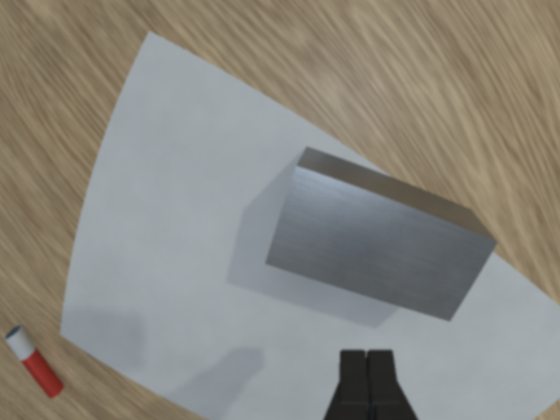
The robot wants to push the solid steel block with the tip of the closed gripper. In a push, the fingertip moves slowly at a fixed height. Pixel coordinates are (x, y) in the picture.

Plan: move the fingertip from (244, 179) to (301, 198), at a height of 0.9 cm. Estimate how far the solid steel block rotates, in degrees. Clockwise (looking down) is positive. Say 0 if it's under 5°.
0
